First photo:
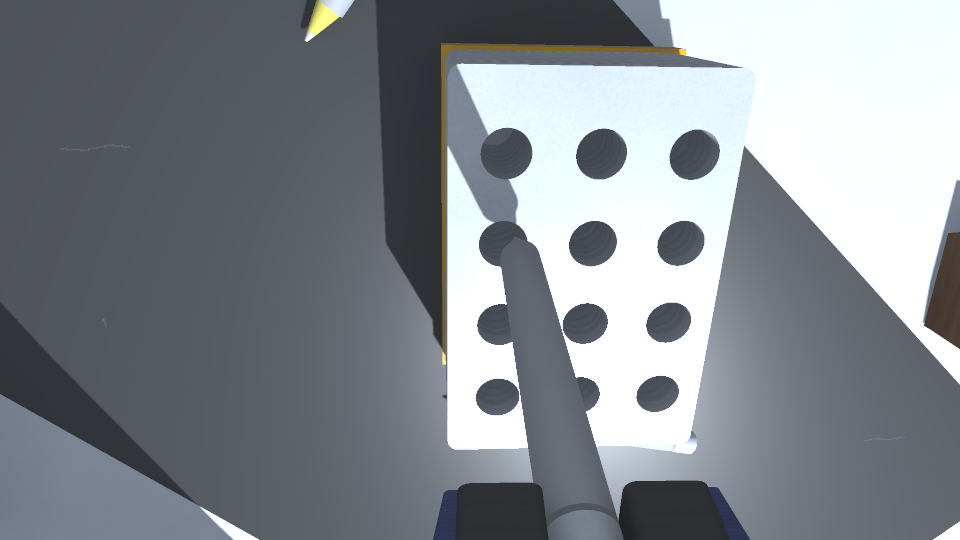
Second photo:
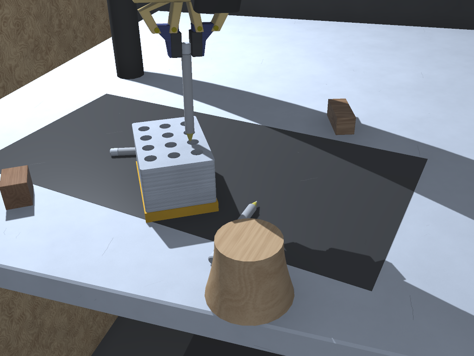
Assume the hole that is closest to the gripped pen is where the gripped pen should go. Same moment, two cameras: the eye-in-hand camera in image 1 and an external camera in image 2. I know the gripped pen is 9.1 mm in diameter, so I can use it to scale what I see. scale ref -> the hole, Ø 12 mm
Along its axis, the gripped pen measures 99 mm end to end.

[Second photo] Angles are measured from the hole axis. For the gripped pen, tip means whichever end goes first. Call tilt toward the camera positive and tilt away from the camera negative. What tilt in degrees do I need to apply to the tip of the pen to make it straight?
-2°
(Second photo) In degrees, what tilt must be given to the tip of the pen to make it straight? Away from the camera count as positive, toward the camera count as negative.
+2°
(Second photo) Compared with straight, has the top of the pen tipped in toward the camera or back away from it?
It has tipped 2 degrees back away from the camera.
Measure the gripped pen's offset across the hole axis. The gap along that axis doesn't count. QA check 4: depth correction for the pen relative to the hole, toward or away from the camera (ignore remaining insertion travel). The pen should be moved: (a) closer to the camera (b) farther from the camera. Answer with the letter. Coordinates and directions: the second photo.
b
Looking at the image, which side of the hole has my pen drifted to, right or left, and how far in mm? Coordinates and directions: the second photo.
Left, 2.7 mm
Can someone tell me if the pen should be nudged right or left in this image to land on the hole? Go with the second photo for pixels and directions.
It should be nudged right.
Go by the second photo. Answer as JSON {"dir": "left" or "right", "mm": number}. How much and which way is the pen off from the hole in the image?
{"dir": "left", "mm": 2.7}
